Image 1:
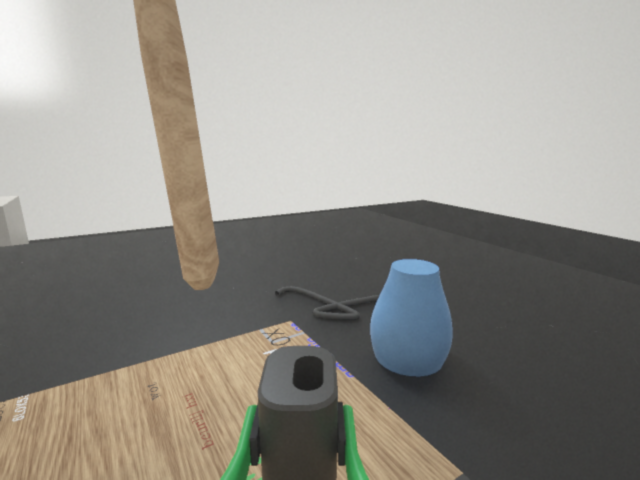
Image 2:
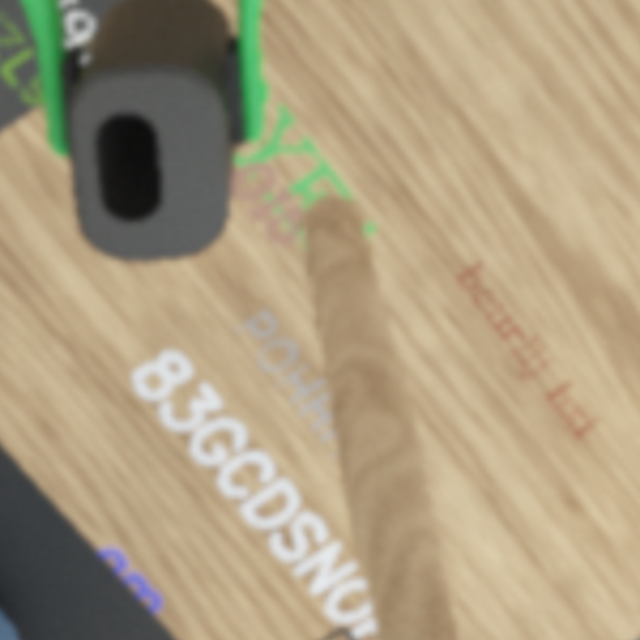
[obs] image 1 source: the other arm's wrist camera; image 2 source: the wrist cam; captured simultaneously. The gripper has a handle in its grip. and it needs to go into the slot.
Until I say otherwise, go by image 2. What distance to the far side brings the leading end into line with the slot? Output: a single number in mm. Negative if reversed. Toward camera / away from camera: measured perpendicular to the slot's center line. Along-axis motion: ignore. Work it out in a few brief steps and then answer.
Image 2: leading end at [332, 239], slot at [129, 167]
Image 1: leading end at [204, 282], slot at [308, 372]
Let g be the gap along the axis, d the offset away from image 2's camera, and s the offset to the right in image 2
s ≈ 28.1 mm
In image 2 it looks 3.2 mm out along the axis: 0.4 g + 0.91 d - 0.14 s = 3.2
In image 1 it looks 23.7 mm out along the axis: 0.82 g + 0.56 d + 0.12 s = 23.7
Solving: g = 27.8 mm, d = -4.4 mm
Answer: +4.4
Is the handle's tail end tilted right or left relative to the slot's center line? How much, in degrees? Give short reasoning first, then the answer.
Leading end at [332, 239]
50 mm back along its center line: [375, 439]
If it were straight, that would be at [343, 460]
The difference has a component of 29.6 px right
At about 10.16 px/mm, that's 29.6 / 10.16 = 2.9 mm
Its tail end leans asin(2.9 / 50) = 3° that way, so its leading end points left
Answer: 3° right
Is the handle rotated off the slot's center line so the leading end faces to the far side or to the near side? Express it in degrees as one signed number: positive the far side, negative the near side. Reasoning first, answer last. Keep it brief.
If it were straight, the handle would be seen about 25° from end-on
It's seen about 23° from end-on
Its tail end leans 25 - 23 = 2° to the near side, so its leading end points to the far side
Answer: +2
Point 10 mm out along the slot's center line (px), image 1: [308, 341]
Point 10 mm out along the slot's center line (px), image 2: [121, 196]
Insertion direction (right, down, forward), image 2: [-0.13, -0.26, 0.96]
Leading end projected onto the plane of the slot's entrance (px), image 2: [329, 157]
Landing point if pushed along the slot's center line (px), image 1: [212, 370]
